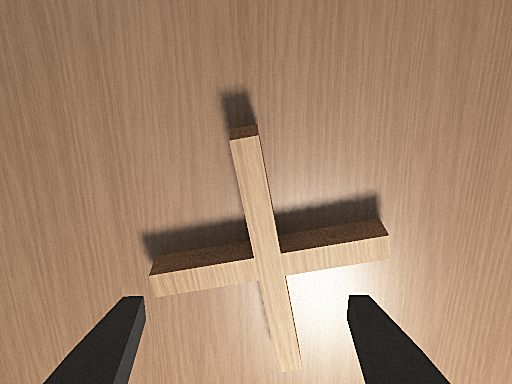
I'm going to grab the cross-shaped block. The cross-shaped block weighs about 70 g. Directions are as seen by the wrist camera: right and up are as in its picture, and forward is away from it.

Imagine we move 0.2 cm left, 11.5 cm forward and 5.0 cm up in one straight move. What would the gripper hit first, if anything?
Nothing

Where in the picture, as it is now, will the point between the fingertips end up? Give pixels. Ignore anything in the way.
(246, 167)

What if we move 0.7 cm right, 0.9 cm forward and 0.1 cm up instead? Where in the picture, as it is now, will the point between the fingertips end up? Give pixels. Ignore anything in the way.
(268, 296)

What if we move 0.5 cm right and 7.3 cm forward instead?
(260, 269)

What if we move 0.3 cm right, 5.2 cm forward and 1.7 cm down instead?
(255, 317)

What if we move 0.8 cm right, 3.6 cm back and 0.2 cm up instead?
(274, 334)
